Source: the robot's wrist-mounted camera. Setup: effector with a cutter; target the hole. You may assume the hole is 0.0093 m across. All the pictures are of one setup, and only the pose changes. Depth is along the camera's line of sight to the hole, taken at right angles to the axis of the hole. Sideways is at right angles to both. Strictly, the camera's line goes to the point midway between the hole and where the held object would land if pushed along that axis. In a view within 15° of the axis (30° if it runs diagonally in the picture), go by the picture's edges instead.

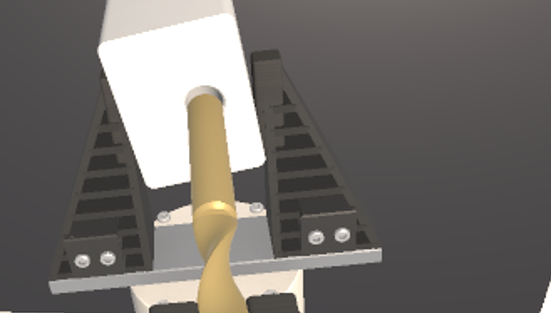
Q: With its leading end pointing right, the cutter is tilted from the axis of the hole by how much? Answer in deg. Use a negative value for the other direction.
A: 0
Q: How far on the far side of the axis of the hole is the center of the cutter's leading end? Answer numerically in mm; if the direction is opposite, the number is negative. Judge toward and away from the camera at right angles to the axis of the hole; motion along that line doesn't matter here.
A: 0.0
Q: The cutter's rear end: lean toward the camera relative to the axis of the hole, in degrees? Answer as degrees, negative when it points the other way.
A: 0
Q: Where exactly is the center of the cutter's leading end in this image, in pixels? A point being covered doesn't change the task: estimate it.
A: [204, 107]
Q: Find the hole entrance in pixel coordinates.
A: [204, 104]

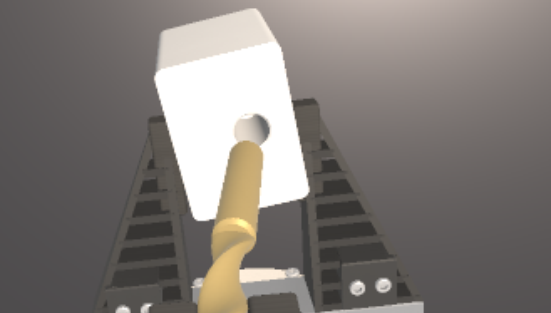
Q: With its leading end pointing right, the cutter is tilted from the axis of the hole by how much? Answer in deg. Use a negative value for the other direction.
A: 9
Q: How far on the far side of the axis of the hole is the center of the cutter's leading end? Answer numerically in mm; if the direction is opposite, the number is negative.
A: 2.9
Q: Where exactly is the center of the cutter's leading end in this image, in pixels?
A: [246, 155]
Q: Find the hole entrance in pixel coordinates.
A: [251, 132]

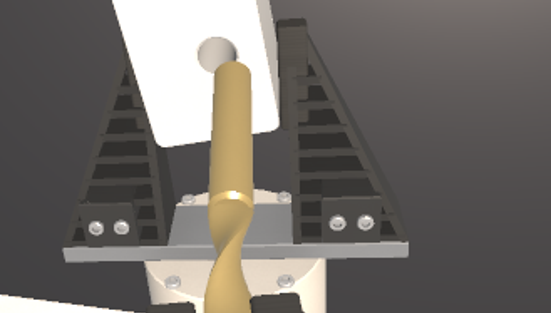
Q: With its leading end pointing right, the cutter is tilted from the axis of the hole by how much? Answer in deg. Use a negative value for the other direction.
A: -4
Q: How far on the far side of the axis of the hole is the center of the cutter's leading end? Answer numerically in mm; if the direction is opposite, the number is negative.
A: 1.2
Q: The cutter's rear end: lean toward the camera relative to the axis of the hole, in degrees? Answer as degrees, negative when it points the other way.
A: -12
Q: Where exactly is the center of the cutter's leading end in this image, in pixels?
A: [232, 74]
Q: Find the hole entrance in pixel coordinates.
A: [216, 57]

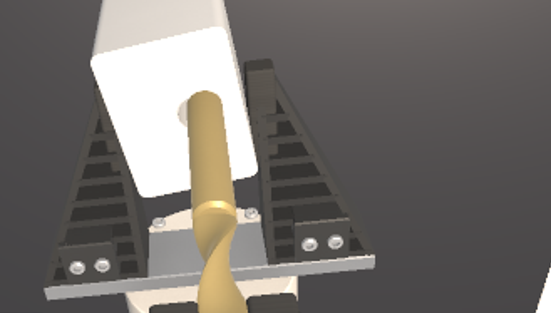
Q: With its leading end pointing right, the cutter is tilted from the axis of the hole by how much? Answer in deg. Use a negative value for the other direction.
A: 0
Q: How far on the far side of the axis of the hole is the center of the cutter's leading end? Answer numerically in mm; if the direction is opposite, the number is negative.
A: -3.7
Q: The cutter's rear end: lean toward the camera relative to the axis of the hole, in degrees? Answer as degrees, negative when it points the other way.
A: -1
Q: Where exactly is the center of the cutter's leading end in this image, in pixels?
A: [204, 104]
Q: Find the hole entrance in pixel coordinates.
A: [197, 115]

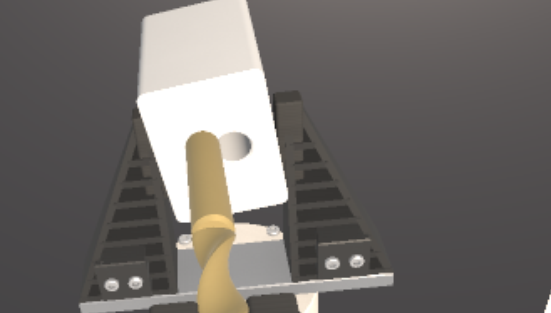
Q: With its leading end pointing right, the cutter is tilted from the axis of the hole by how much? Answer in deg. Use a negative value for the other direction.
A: -2
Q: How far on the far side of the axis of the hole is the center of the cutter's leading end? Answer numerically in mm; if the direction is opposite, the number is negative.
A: -6.3
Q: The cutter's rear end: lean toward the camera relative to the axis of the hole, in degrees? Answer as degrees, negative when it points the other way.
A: 10
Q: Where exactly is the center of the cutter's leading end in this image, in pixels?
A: [202, 145]
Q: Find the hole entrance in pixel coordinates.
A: [233, 148]

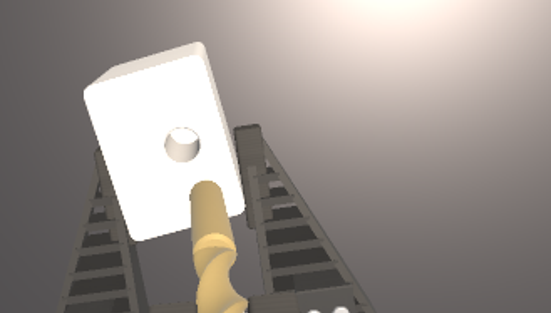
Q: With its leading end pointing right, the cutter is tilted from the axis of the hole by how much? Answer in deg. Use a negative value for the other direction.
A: -3
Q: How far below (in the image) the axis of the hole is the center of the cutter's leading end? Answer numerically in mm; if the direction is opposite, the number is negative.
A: 11.5
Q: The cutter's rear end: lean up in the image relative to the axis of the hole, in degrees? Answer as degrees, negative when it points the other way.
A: 1
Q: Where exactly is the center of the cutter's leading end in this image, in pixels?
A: [206, 195]
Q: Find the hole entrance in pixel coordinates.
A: [182, 146]

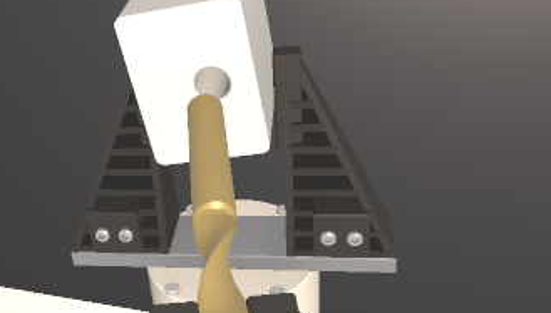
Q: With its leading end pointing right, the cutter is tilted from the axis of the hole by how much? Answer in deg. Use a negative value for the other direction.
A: -11
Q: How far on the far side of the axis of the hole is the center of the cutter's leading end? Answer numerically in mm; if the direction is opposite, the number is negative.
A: 0.1
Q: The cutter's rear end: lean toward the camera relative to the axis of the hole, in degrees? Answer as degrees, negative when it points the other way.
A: 0
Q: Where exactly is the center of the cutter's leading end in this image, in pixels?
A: [204, 107]
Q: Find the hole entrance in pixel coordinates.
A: [211, 85]

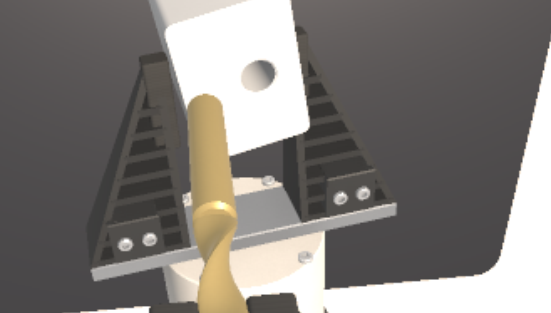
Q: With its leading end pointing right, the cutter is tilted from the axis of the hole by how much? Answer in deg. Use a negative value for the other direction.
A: 9
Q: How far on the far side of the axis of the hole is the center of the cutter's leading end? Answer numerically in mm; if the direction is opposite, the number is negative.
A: -8.3
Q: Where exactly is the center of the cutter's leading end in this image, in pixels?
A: [204, 107]
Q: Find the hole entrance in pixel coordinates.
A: [258, 77]
